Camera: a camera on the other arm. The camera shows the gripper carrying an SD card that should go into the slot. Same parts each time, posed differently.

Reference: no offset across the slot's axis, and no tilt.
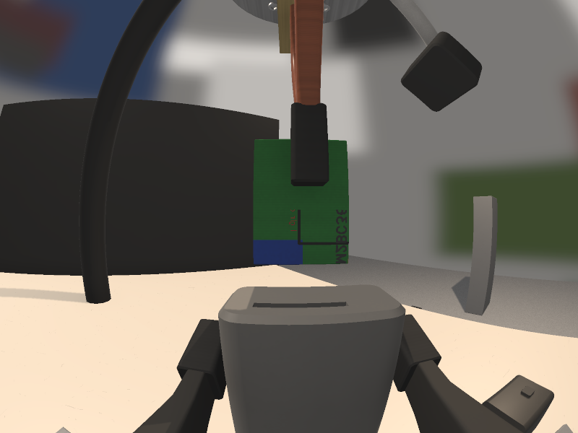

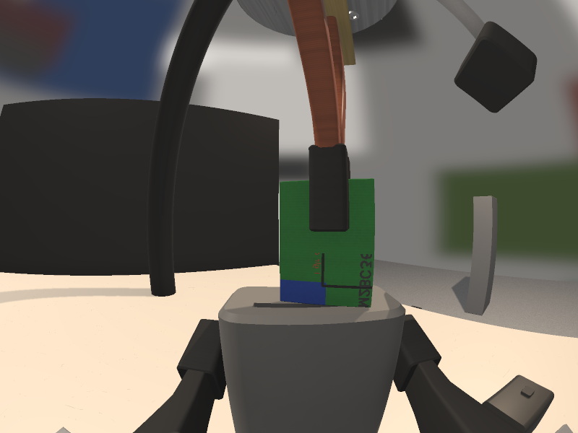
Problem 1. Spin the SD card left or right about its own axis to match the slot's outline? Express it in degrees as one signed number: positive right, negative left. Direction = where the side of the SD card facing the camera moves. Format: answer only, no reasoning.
18
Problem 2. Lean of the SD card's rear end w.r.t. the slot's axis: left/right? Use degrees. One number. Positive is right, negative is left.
0
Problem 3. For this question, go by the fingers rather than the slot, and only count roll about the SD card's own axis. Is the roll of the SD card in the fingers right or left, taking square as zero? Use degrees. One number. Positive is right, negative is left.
0

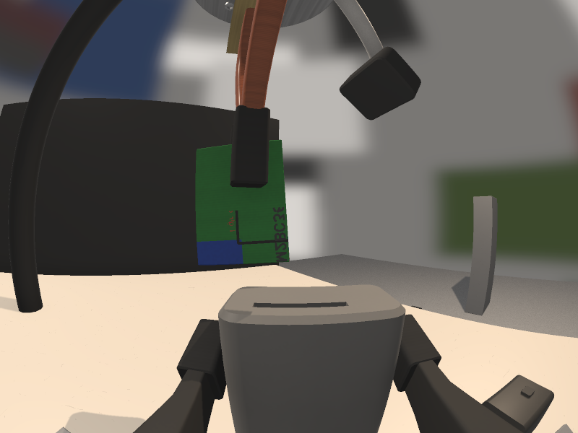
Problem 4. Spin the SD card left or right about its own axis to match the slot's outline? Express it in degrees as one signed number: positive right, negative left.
1
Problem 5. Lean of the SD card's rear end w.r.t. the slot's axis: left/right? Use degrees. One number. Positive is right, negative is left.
-3
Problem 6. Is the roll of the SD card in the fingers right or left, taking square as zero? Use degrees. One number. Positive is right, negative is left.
-18

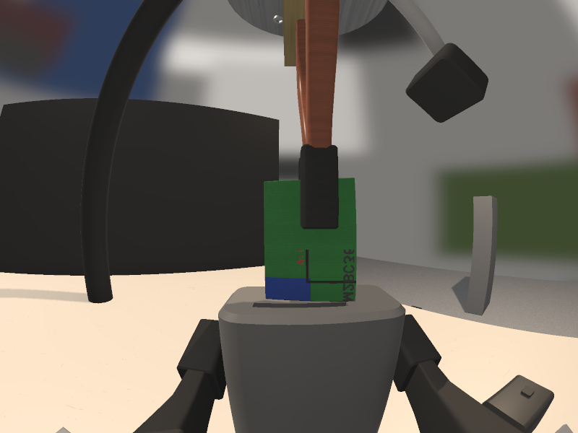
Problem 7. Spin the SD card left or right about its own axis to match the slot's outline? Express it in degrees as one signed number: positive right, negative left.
11
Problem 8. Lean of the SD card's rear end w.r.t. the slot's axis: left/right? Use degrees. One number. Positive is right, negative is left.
-1
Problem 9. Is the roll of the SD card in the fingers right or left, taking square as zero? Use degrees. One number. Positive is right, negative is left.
-11

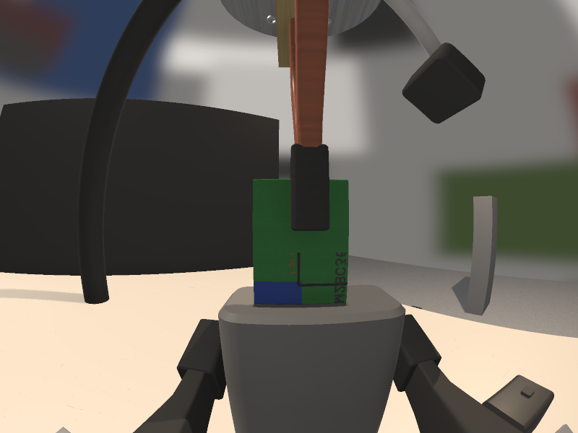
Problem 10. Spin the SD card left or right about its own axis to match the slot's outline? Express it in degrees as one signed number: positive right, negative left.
0
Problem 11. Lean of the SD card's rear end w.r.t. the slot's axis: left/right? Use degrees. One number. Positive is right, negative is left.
0
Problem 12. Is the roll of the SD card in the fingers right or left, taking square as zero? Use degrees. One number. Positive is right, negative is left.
0

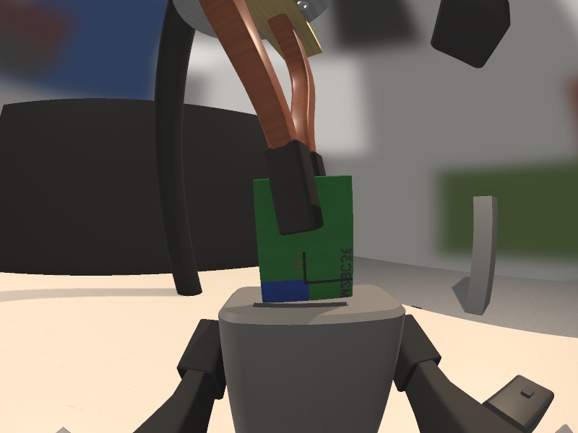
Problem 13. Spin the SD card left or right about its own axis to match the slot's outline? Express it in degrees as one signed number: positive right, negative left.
-1
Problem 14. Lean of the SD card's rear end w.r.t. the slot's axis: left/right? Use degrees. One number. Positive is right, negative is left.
-3
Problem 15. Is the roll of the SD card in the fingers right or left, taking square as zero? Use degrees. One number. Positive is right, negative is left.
23
